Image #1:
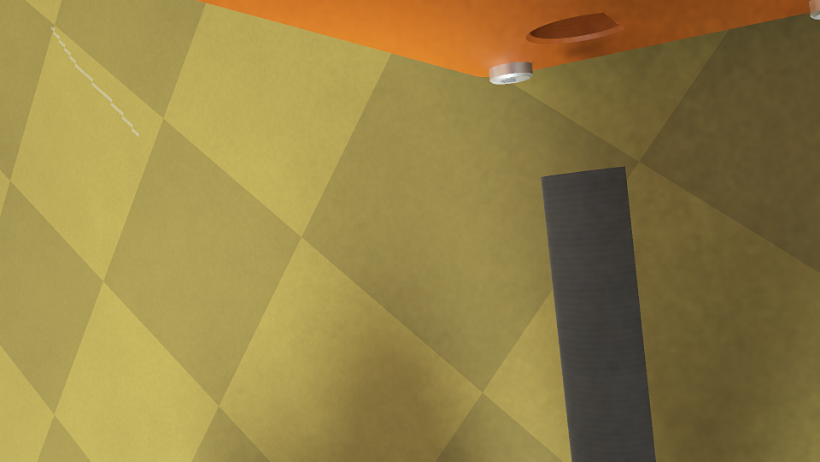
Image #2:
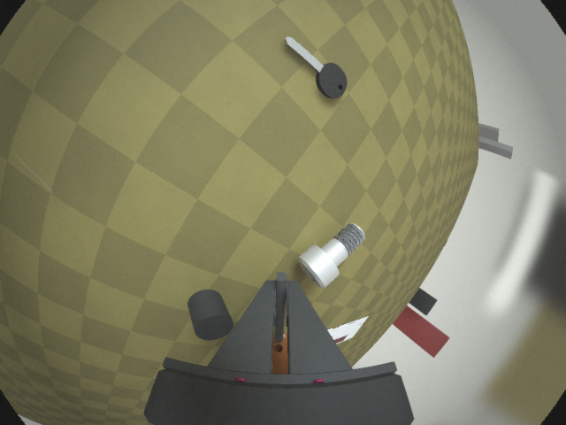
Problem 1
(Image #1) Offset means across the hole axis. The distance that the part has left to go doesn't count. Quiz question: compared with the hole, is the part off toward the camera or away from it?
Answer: Away from it

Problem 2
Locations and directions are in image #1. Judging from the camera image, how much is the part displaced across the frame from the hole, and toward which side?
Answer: 0.7 mm toward the left

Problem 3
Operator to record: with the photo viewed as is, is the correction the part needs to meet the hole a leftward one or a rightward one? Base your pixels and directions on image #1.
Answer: Rightward

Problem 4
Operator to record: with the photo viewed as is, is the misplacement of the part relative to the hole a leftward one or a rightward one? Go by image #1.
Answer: Leftward
